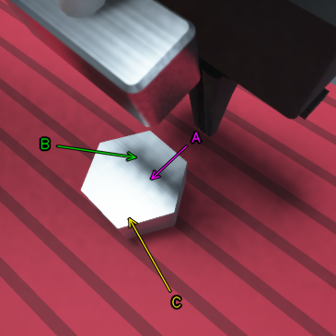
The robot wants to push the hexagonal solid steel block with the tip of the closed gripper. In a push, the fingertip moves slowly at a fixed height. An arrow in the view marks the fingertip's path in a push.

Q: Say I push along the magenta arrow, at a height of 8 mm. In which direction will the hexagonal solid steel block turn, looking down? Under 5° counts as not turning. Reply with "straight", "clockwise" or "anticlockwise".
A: straight
